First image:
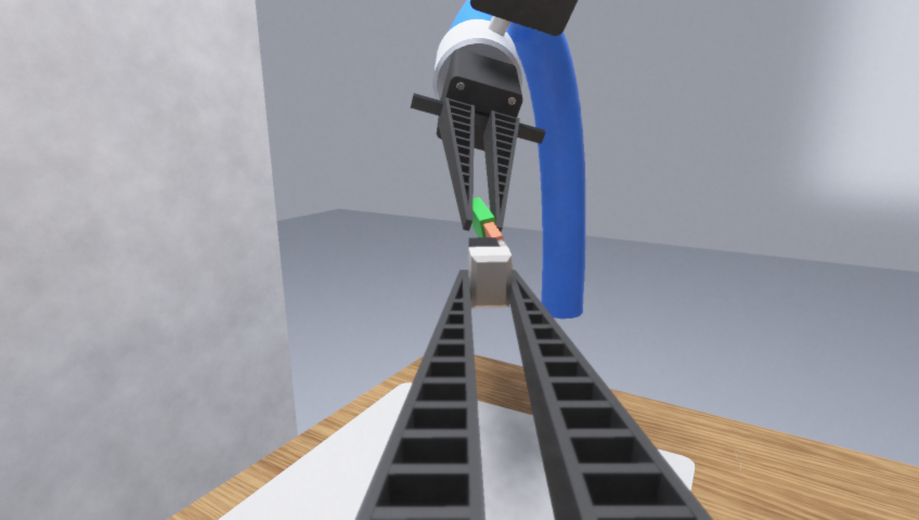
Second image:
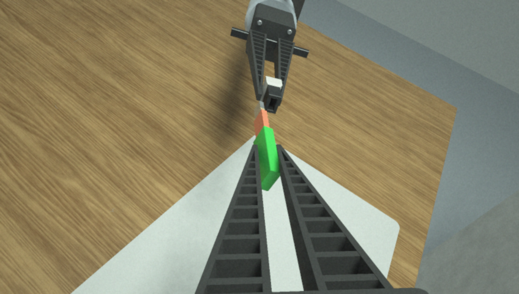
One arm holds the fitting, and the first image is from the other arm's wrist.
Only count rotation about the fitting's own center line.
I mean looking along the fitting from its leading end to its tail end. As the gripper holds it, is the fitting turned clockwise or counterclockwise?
counterclockwise
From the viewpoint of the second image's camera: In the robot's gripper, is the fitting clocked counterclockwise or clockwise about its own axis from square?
clockwise
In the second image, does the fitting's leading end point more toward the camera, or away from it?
away
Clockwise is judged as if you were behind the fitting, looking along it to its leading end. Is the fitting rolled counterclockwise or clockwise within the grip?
clockwise
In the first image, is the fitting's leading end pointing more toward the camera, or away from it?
toward
